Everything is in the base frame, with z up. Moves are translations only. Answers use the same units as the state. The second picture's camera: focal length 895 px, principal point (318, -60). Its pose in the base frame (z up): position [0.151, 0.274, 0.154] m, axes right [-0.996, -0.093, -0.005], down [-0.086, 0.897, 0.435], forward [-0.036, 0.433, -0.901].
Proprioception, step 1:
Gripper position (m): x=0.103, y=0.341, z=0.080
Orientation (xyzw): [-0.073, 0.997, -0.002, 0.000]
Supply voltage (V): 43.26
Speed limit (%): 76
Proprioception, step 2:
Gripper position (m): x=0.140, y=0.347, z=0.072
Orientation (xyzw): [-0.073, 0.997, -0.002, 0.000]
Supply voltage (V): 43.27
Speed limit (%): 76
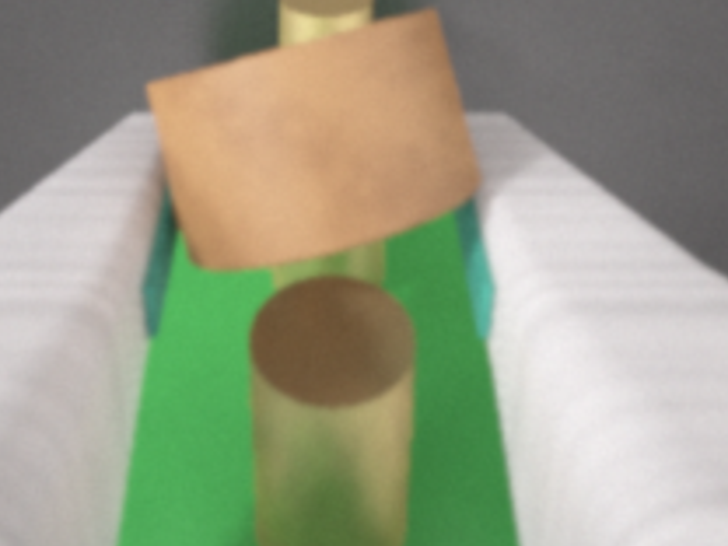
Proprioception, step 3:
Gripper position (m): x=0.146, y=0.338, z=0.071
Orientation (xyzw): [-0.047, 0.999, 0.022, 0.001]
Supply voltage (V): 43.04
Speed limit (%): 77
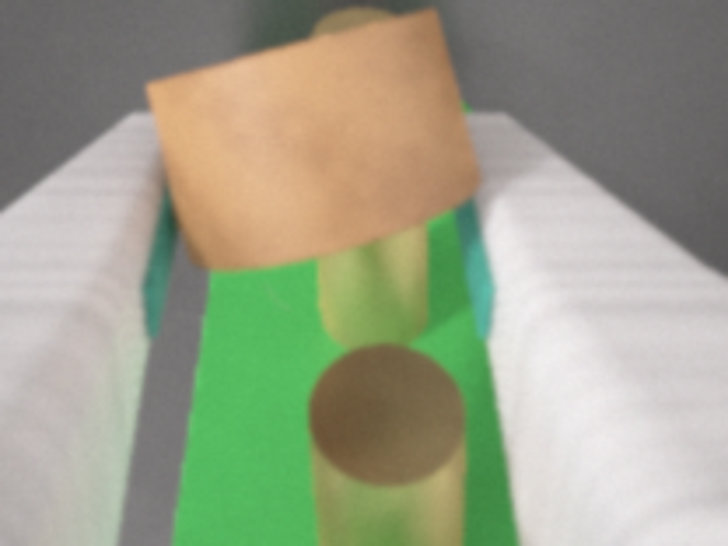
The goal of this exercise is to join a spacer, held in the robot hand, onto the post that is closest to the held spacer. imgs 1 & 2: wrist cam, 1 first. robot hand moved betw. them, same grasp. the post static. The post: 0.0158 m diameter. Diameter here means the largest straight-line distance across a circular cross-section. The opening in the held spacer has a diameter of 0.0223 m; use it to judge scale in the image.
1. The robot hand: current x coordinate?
0.146 m
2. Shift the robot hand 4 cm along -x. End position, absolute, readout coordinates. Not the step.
x=0.106, y=0.338, z=0.071
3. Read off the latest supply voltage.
43.04 V
